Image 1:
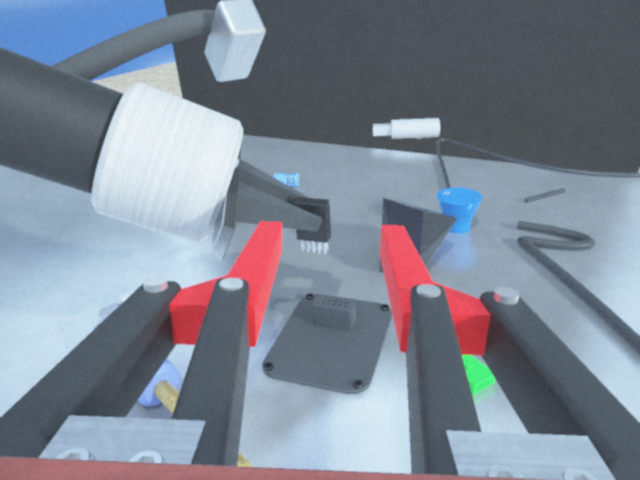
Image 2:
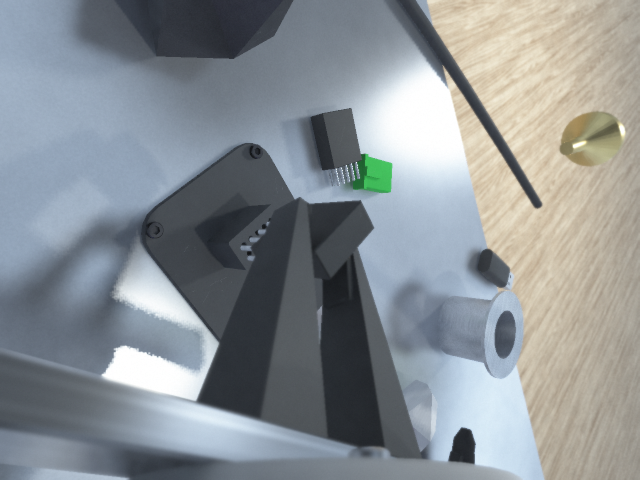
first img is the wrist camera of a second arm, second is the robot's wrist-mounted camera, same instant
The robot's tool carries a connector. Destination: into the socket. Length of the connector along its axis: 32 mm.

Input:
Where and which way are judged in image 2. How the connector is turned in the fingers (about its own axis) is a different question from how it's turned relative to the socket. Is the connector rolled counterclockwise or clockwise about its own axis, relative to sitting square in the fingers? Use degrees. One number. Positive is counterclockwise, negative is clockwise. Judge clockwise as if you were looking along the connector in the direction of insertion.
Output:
-25
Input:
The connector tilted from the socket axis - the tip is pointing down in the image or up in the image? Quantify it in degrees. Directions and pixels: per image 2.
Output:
0 degrees
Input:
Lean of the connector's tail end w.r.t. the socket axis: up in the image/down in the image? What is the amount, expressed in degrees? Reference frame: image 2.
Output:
0 degrees
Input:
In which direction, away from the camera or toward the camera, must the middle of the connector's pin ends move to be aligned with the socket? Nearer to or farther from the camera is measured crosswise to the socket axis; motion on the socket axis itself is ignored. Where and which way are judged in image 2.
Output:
Away
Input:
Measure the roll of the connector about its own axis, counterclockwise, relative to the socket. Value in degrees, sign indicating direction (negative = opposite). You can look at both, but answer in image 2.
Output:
0
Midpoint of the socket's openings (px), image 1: (334, 302)
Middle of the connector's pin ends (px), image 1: (314, 250)
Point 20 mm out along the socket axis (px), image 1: (332, 273)
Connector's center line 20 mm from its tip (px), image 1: (312, 219)
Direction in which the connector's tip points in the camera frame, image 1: [0.06, 0.88, 0.48]
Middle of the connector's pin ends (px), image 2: (263, 236)
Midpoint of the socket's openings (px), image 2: (260, 236)
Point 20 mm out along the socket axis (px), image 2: (296, 237)
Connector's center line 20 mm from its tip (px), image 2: (311, 237)
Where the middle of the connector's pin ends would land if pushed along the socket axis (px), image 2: (213, 235)
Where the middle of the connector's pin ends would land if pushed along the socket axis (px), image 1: (317, 288)
